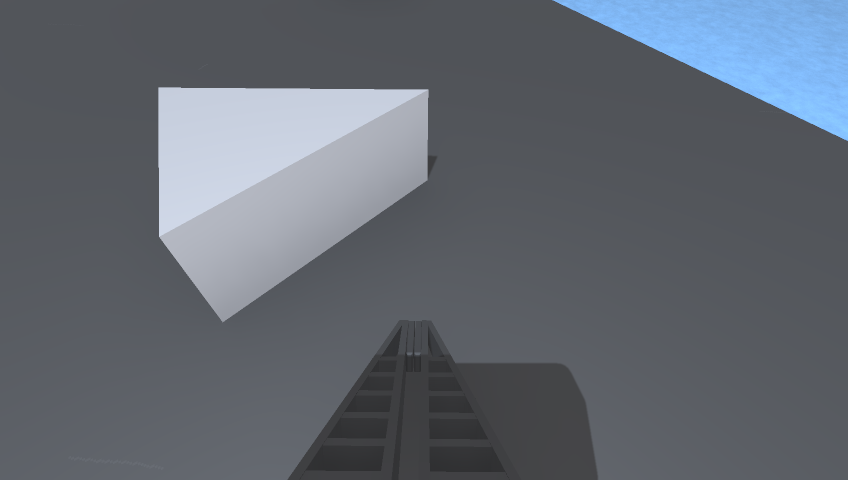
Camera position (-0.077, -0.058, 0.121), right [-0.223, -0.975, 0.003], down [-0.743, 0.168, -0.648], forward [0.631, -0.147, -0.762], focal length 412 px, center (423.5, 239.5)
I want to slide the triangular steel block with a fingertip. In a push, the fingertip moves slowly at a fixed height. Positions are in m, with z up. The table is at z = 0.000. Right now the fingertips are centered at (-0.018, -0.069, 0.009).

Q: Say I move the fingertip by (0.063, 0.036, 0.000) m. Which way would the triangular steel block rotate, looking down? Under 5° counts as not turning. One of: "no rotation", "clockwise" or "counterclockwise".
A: no rotation

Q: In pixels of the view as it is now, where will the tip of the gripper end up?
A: (290, 202)
